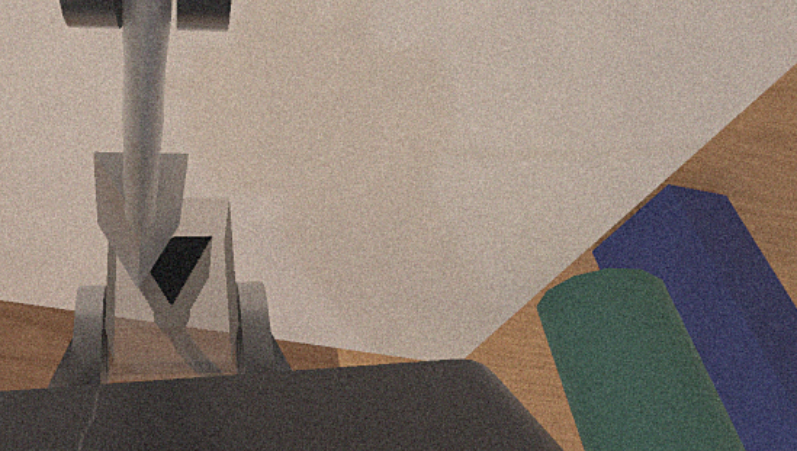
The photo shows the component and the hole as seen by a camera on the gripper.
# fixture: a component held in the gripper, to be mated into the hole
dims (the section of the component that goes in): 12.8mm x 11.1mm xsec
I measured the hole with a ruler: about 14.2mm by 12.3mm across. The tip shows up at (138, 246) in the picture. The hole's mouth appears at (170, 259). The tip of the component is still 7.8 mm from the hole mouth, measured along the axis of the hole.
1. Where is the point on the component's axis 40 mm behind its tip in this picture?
(144, 70)
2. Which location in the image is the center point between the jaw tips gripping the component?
(151, 15)
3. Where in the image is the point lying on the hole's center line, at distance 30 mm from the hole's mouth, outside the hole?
(169, 159)
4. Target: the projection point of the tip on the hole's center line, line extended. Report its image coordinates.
(170, 237)
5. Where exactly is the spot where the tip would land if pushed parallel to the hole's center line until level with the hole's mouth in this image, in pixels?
(140, 268)
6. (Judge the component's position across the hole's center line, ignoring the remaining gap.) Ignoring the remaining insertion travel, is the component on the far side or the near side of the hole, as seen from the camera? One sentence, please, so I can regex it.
It is on the near side.
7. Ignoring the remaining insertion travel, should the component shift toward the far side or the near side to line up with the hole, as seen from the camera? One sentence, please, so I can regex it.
It should shift toward the far side.
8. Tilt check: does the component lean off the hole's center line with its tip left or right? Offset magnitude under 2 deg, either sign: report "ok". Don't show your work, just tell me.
left
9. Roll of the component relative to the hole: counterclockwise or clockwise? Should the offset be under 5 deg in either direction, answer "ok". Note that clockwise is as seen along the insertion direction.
ok
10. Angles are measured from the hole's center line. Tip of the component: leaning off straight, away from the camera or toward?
Toward
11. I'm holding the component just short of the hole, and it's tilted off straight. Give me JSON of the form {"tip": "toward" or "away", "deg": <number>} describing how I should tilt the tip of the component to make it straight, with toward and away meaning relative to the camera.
{"tip": "away", "deg": 2}
